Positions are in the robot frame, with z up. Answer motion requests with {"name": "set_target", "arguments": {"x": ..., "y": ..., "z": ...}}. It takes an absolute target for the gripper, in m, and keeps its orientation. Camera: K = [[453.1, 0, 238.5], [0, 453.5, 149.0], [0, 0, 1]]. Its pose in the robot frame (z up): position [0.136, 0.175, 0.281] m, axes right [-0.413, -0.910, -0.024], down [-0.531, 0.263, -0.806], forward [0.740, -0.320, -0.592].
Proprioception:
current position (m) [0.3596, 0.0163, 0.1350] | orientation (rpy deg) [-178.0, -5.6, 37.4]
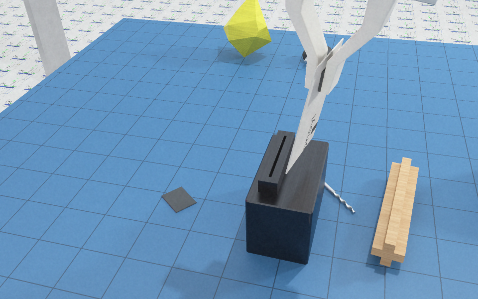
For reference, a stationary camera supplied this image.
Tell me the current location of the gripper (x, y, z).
[0.3596, 0.0163, 0.1350]
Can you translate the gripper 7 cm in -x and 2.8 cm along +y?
{"name": "set_target", "arguments": {"x": 0.2896, "y": 0.0443, "z": 0.1350}}
